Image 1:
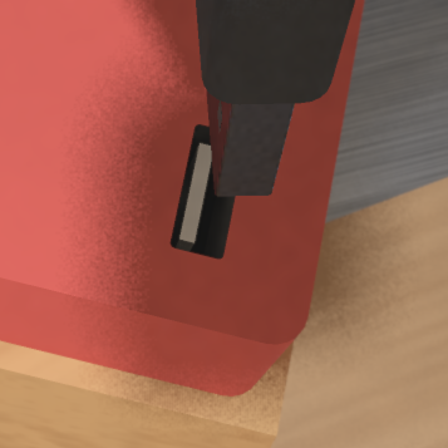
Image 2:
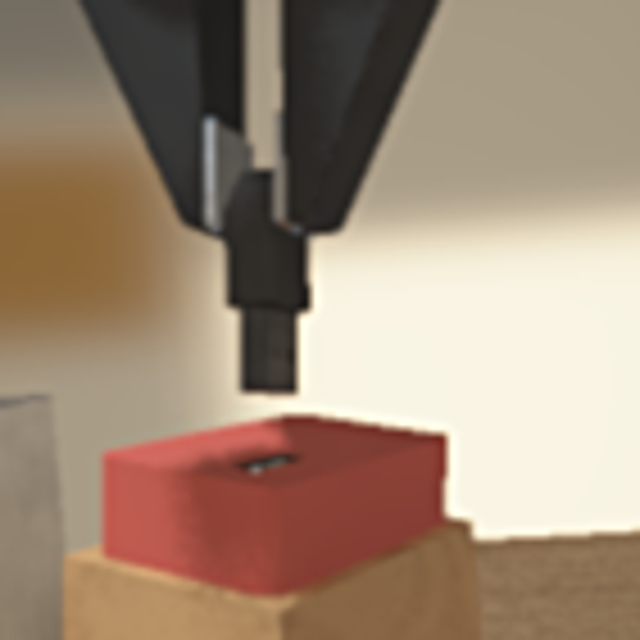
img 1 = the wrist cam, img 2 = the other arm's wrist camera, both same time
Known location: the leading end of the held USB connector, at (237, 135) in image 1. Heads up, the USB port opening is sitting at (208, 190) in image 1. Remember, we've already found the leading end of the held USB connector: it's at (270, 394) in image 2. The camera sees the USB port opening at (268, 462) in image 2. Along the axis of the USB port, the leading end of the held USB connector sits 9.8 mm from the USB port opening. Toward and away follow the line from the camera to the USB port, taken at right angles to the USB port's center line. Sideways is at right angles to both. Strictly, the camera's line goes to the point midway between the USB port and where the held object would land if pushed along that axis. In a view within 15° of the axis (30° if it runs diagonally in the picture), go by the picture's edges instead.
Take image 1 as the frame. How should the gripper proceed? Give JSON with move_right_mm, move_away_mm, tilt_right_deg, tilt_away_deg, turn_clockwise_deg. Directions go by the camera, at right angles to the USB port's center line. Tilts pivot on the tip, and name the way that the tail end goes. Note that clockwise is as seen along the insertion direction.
{"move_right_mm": -0.1, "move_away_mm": 0.1, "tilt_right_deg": 10, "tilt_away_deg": -6, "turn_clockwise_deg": 13}
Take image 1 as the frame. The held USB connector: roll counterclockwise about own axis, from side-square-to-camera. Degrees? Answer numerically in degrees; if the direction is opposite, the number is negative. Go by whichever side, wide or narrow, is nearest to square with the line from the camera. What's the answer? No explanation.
13
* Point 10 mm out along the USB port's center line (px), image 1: (238, 133)
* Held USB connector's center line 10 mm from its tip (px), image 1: (255, 46)
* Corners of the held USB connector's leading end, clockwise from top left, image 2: (238, 393), (268, 392), (300, 396), (272, 396)
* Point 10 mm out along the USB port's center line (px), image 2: (270, 393)
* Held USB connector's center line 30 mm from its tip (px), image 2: (267, 187)
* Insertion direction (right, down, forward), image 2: [-0.04, 0.99, 0.14]
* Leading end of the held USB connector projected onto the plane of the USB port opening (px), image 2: (268, 462)
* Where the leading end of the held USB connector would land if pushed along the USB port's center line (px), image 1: (208, 192)
